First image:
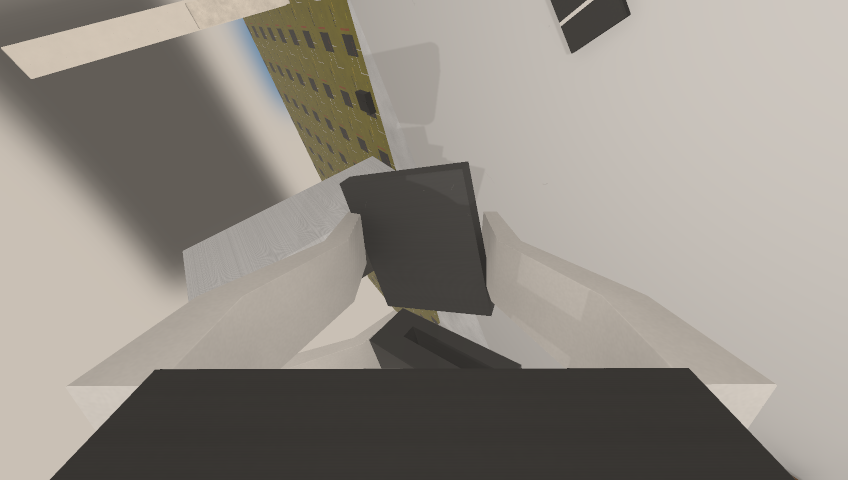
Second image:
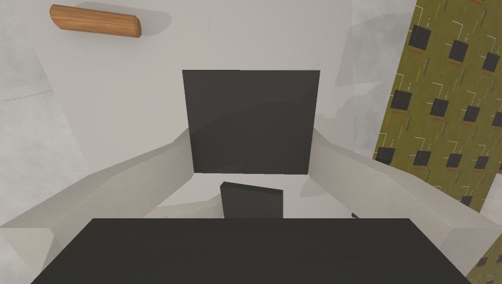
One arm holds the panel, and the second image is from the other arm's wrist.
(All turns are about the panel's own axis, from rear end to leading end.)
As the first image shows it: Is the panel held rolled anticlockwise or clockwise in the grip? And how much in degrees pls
23° clockwise
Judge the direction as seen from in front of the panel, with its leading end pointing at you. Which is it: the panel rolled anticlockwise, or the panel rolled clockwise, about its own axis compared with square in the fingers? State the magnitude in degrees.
23° anticlockwise
